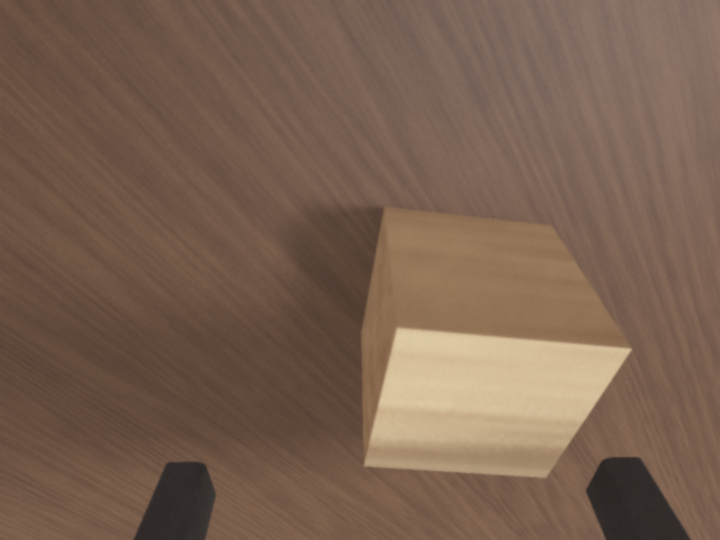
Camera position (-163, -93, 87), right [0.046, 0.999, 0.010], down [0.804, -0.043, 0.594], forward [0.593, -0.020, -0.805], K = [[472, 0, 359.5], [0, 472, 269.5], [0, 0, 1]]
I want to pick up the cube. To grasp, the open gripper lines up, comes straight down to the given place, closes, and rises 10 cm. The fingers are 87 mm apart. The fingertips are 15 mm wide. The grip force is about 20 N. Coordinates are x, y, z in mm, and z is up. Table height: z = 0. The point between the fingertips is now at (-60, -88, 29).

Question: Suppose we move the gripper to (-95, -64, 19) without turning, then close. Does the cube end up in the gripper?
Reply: Yes

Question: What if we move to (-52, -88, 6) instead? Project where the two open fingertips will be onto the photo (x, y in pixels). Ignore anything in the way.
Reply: (239, 418) and (551, 415)

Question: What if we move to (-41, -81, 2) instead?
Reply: (270, 427) and (562, 424)
